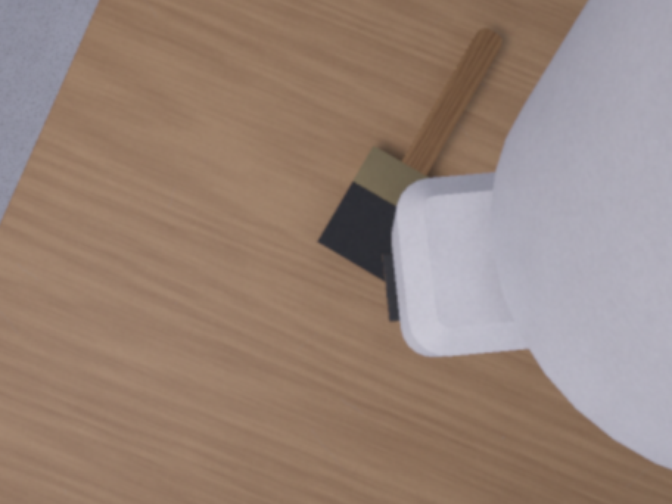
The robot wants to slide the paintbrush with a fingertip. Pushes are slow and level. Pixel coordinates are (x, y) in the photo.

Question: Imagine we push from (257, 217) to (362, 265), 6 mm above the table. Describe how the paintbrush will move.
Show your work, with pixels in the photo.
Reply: In the photo, it goes mostly right.
The center of mass is at (409, 176).
The push's line passes below the center of mass.
Pushing right, below the center of mass, turns it counterclockwise.
Answer: It slides, and turns counterclockwise by about 20° (seen from above).
